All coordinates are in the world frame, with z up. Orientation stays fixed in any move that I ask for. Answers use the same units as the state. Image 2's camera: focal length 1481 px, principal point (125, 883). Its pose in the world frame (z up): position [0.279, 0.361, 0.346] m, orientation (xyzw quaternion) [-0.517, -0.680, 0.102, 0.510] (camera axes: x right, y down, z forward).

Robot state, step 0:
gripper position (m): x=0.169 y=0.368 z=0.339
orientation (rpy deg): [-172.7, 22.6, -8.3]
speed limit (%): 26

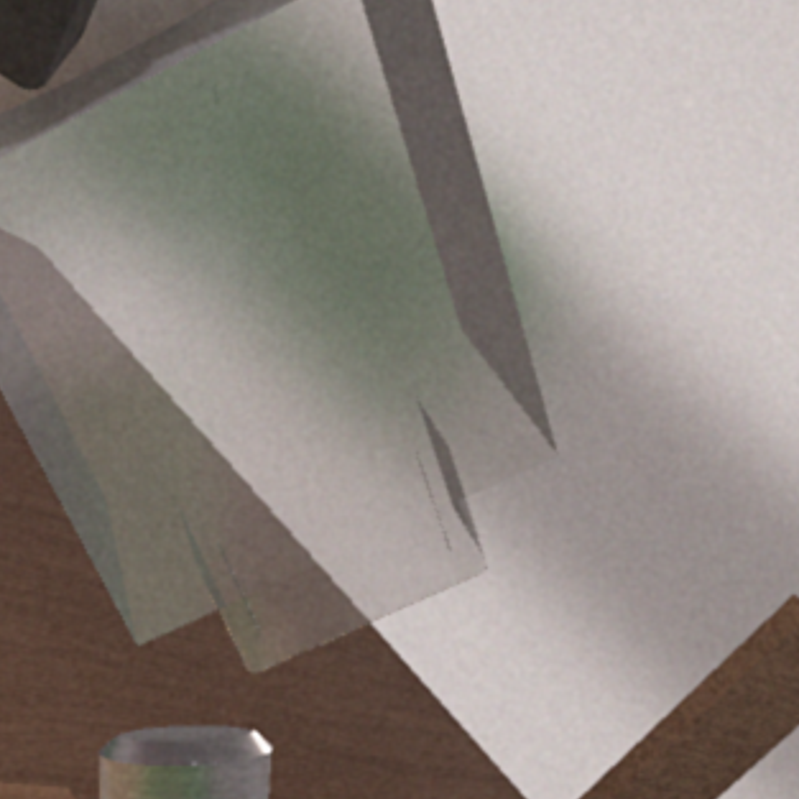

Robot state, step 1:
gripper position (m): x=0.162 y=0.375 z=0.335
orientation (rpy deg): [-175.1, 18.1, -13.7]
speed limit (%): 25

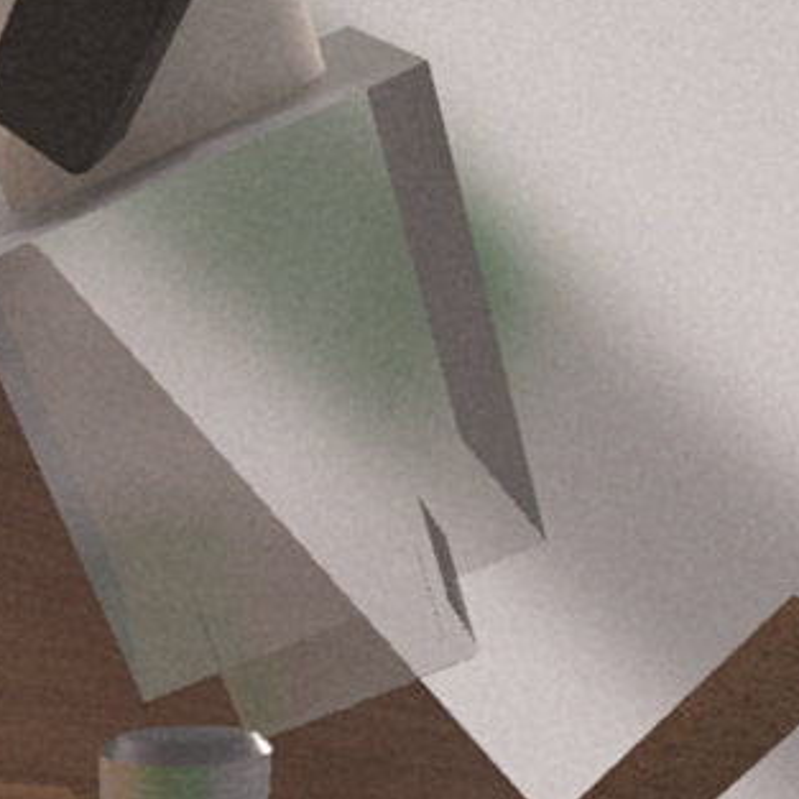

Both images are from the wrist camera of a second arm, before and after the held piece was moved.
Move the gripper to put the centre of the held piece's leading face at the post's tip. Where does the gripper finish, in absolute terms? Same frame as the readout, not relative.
x=0.161 y=0.367 z=0.322
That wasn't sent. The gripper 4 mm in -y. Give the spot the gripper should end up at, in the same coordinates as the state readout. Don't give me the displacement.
x=0.162 y=0.371 z=0.335
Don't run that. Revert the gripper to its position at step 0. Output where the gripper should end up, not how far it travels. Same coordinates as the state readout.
x=0.169 y=0.368 z=0.339
